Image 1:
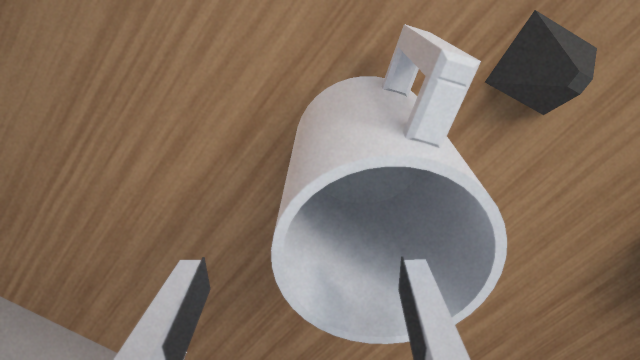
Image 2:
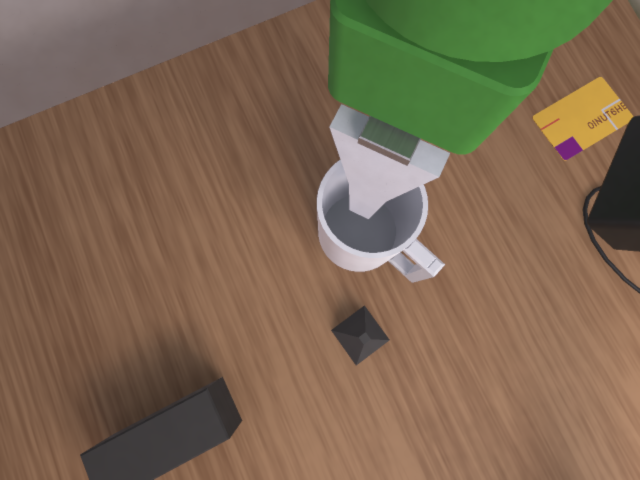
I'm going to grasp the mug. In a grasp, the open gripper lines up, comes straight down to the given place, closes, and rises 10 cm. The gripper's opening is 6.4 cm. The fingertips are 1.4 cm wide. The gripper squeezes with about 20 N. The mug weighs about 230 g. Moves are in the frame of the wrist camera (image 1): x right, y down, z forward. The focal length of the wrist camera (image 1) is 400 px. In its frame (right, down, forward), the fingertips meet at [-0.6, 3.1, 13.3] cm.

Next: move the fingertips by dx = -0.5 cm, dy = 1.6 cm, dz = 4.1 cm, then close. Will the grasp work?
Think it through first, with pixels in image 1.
Open fingertips: [222, 287] and [369, 287]
Their height above the table: 7.1 cm
Way in: a finger hits the mug at [377, 342].
Answer: No

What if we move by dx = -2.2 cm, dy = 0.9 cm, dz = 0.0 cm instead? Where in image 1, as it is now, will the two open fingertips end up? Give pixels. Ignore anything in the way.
[141, 300] and [331, 301]

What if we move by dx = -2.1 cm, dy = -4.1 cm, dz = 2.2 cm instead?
[170, 154] and [334, 152]

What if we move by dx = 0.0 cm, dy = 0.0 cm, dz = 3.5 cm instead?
[230, 254] and [383, 253]

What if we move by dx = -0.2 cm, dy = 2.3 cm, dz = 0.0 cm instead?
[203, 341] and [394, 343]

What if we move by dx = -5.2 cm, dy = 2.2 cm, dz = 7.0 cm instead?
[144, 284] and [269, 284]

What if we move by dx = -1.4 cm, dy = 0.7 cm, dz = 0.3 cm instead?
[169, 291] and [355, 291]
